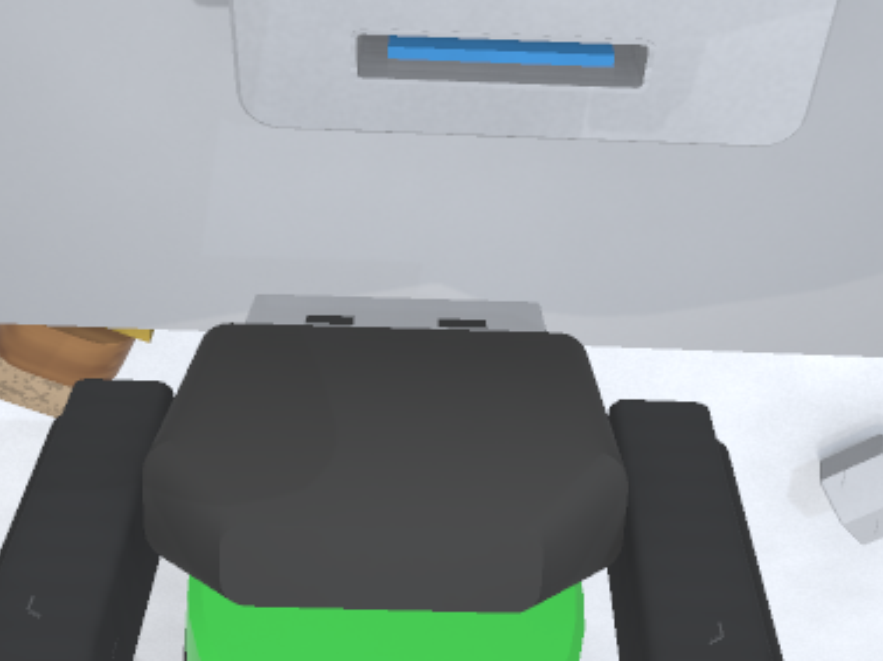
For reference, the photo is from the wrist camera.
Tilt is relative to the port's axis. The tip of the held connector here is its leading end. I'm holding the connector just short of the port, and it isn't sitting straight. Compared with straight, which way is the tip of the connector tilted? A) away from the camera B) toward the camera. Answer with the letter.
A
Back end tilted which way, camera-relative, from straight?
Toward the camera.
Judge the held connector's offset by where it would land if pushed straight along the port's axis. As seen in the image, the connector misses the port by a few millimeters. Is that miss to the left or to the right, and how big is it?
To the left, 9 mm
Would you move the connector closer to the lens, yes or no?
Yes
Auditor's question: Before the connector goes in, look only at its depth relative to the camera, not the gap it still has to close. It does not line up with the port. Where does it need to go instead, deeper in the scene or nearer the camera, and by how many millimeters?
Nearer the camera, 20 mm
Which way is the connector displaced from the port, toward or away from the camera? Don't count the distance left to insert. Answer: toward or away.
away
